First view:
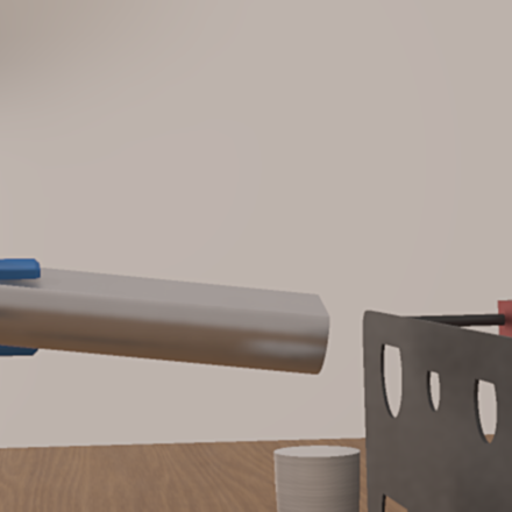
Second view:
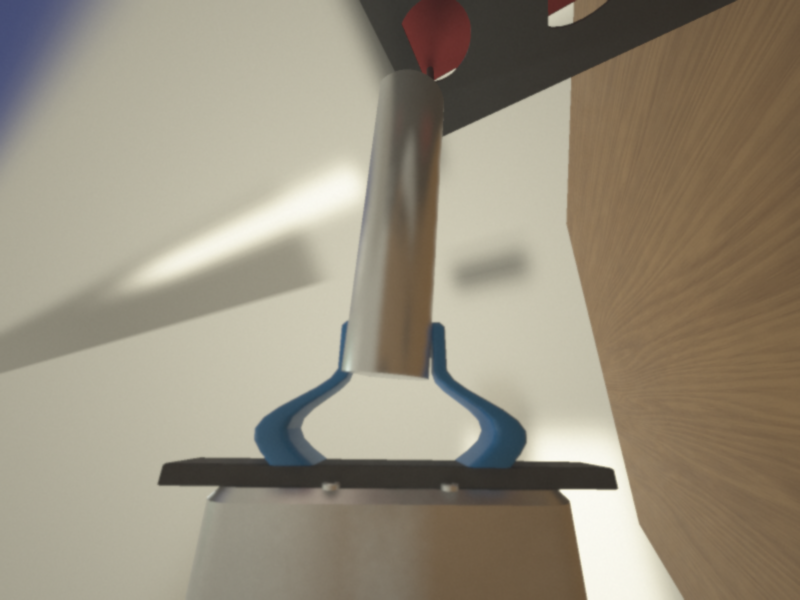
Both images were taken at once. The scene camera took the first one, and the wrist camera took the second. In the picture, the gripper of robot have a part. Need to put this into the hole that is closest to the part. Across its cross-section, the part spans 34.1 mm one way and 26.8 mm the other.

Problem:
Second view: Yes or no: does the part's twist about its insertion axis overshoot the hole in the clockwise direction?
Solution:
Yes

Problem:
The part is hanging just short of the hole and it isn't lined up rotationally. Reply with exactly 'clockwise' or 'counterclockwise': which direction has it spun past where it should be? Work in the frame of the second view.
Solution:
clockwise

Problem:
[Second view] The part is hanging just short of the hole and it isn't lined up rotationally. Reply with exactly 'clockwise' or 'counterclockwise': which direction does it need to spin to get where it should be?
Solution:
counterclockwise

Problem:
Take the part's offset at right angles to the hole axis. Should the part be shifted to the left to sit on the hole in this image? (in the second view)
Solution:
No

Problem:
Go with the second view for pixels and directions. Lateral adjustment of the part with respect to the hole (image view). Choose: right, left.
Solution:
Right

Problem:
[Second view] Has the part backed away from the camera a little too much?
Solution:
Yes

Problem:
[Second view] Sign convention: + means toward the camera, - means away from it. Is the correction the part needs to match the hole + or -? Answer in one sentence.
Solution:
The correction is +.

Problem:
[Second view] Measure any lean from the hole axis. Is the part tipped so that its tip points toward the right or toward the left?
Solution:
Its tip points toward the right.

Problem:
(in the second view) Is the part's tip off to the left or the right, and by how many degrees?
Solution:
The right, 6.5°

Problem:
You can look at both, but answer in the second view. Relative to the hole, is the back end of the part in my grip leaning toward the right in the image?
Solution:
No

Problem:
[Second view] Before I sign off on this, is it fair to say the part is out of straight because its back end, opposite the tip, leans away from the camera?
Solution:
Yes
